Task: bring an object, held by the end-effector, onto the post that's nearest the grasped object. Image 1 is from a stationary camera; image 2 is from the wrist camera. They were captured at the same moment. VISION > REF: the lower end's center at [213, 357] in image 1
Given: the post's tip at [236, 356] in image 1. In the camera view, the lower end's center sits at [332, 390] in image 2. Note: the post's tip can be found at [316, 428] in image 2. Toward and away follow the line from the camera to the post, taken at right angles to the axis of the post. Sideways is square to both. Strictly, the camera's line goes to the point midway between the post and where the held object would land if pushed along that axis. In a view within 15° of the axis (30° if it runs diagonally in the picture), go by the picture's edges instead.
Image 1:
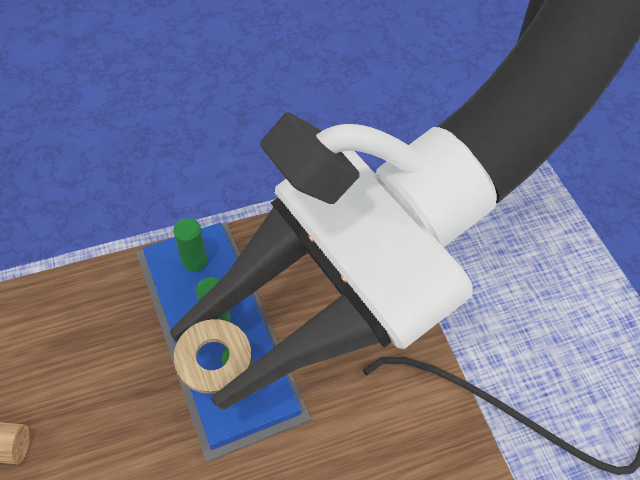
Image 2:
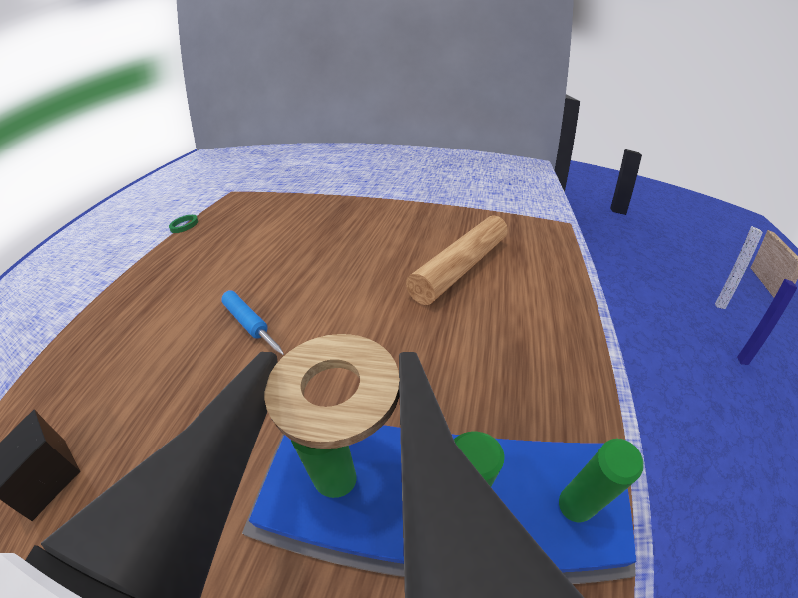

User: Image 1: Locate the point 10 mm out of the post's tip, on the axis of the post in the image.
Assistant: [235, 348]
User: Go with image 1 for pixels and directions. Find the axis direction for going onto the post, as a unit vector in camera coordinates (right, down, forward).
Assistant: [-0.01, 0.58, 0.82]
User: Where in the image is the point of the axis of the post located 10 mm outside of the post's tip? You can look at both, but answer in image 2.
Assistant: [310, 411]
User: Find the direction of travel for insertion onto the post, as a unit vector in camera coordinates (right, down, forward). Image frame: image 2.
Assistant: [0.01, 0.78, 0.62]
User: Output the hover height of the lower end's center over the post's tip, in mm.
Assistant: 4 mm
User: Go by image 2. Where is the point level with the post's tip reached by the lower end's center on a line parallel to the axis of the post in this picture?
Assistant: [334, 397]
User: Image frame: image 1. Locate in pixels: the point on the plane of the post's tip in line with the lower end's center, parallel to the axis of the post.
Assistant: [214, 360]
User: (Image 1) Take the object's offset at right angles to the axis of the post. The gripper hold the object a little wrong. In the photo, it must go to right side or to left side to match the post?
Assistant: Right side
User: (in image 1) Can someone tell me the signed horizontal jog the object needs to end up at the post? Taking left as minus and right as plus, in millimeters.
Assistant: +14 mm
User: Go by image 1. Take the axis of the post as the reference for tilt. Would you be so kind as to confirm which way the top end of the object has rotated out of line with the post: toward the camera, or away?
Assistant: Toward
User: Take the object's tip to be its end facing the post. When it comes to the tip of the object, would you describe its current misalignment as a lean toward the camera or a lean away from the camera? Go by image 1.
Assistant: Away
